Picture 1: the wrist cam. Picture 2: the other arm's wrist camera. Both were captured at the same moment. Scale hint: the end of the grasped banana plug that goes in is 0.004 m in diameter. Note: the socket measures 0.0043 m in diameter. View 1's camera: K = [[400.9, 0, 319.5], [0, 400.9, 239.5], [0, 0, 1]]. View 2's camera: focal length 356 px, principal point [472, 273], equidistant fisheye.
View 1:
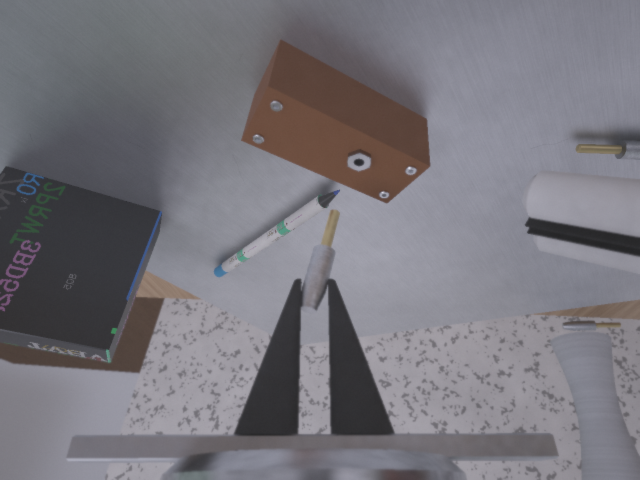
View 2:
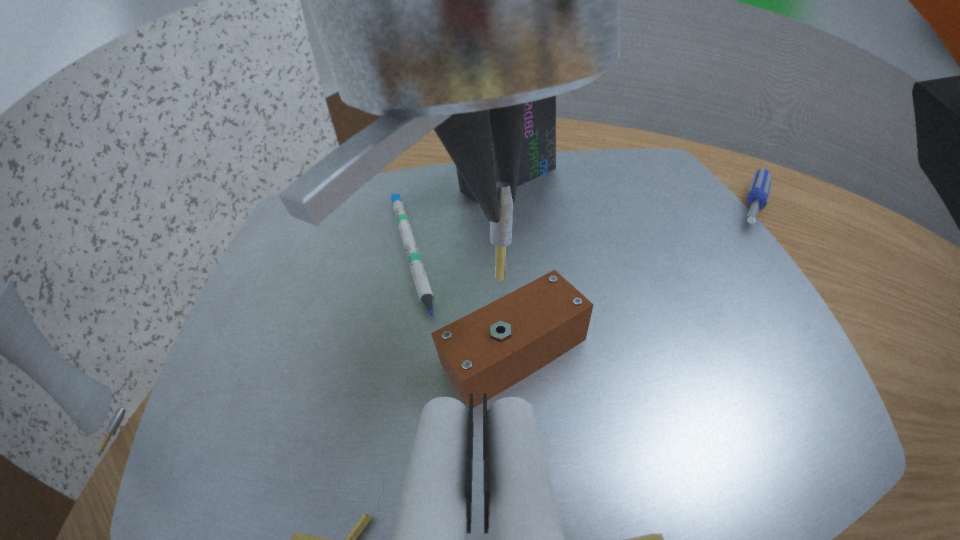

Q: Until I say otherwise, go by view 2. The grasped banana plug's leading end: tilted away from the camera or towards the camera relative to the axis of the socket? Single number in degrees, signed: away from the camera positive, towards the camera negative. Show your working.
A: Leading end at [500, 278]
30 mm back along its center line: [501, 212]
If it were straight, that would be at [495, 217]
The difference has a component of 5.2 px away from the camera
At about 1.6 px/mm, that's 5.2 / 1.6 = 3.2 mm
Its rear end leans asin(3.2 / 30) = 6° that way, so its leading end points towards the camera
Answer: -6
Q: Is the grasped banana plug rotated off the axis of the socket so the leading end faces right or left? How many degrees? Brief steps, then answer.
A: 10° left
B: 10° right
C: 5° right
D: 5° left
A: Leading end at [500, 278]
30 mm back along its center line: [501, 212]
If it were straight, that would be at [495, 217]
The difference has a component of 6.9 px right
At about 2.83 px/mm, that's 6.9 / 2.83 = 2.4 mm
Its rear end leans asin(2.4 / 30) = 5° that way, so its leading end points left
Answer: D
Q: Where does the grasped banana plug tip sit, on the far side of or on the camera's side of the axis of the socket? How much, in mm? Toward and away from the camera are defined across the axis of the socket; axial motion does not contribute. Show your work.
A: View 2: leading end at [500, 278], socket at [500, 329]
View 1: leading end at [335, 211], socket at [359, 162]
Let g be the gap along the axis, d the offset away from view 2's camera, and s the offset to the right in view 2
s ≈ 1.4 mm
In view 2 it looks 20.4 mm out along the axis: 0.6 g + 0.8 d - 0.01 s = 20.4
In view 1 it looks -7.9 mm across the axis (right is positive): -0.86 d - 0.51 s = -7.9
Solving: g = 22.9 mm, d = 8.4 mm
Answer: Far side, 8.4 mm
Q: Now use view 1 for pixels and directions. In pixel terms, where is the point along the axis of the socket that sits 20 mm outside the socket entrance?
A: [356, 201]
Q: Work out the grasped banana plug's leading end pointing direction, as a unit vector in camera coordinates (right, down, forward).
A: [0.23, -0.81, 0.53]
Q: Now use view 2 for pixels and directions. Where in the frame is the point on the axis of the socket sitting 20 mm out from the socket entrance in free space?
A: [498, 299]
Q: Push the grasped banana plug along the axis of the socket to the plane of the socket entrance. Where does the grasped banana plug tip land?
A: [502, 314]
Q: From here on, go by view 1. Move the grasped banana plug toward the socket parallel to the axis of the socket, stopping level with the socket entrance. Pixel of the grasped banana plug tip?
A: [339, 166]
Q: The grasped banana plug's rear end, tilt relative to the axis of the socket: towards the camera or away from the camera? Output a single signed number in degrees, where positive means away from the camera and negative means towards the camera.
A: -1
